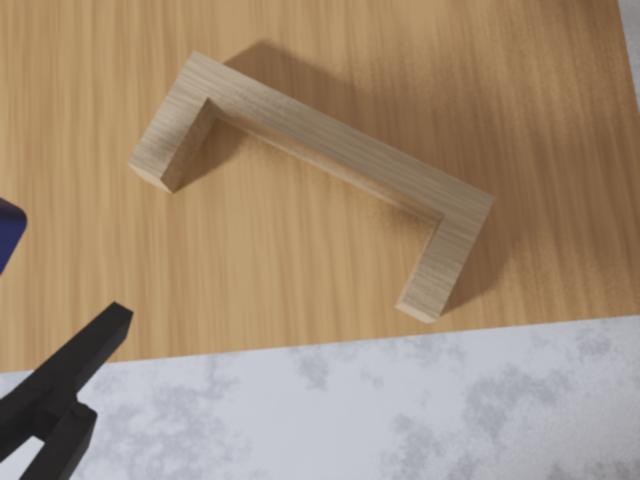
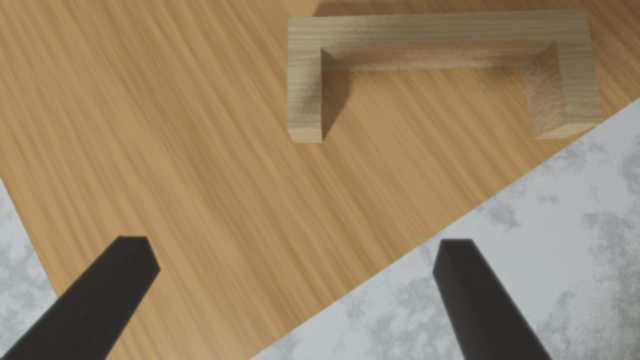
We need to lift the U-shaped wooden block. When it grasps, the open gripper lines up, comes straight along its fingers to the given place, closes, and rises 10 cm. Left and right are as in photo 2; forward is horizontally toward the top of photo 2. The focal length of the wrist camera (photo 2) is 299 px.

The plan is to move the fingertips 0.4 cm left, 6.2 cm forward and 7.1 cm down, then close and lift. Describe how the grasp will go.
It's held firmly, and lifts cleanly.

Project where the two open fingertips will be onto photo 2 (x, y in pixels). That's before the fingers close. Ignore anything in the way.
[231, 125] and [376, 125]

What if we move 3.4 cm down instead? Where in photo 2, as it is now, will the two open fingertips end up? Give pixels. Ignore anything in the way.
[204, 245] and [404, 247]
